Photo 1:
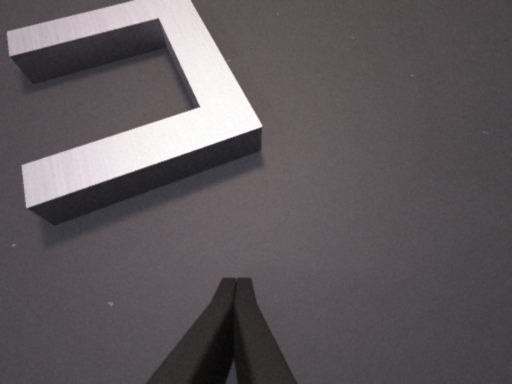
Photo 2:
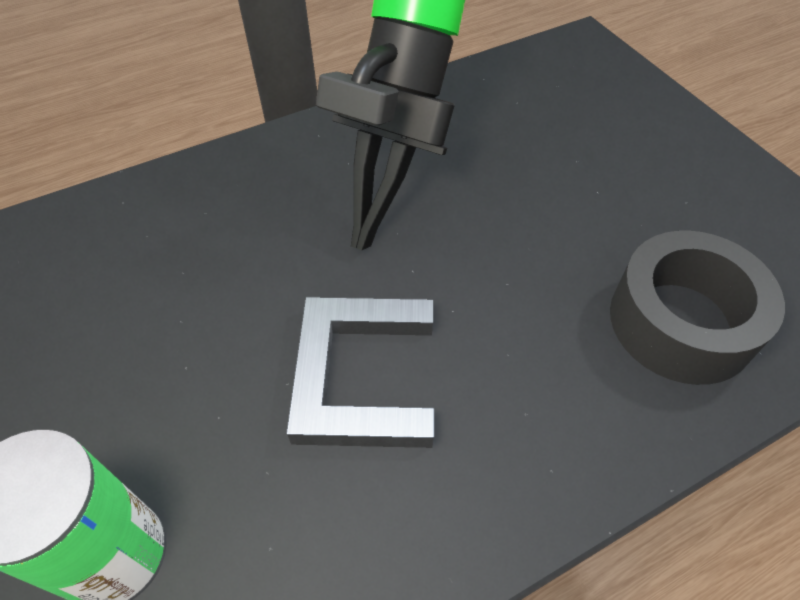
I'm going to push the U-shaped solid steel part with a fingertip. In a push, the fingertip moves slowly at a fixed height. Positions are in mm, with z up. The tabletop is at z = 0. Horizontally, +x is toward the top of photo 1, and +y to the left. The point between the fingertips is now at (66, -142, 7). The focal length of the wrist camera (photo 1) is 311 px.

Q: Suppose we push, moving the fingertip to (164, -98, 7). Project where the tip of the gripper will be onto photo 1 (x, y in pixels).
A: (159, 106)

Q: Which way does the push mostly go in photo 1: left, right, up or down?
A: up

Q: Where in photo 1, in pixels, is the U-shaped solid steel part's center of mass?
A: (148, 82)

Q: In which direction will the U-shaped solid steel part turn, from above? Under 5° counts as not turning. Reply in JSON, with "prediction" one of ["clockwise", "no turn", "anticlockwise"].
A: {"prediction": "no turn"}

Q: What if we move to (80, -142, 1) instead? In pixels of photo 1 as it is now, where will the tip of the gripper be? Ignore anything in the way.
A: (238, 269)
